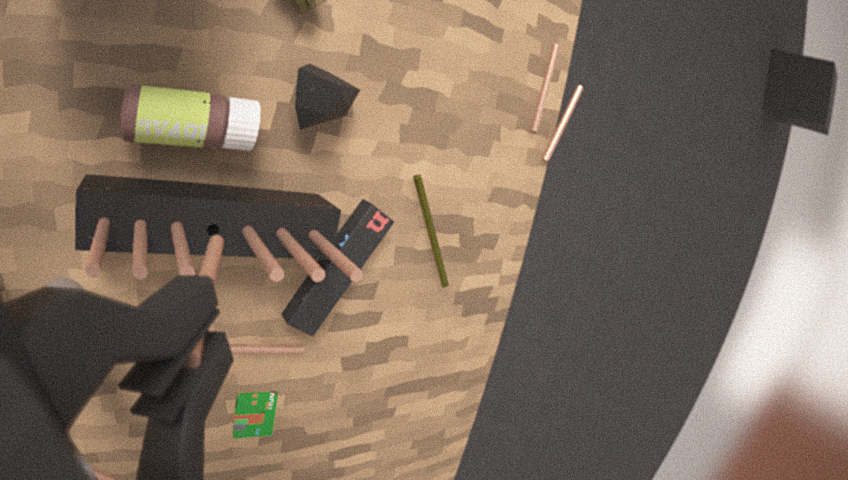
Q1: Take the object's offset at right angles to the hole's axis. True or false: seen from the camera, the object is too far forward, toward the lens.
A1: True

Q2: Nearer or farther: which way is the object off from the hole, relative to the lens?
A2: Nearer

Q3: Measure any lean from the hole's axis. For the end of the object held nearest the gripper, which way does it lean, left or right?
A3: left
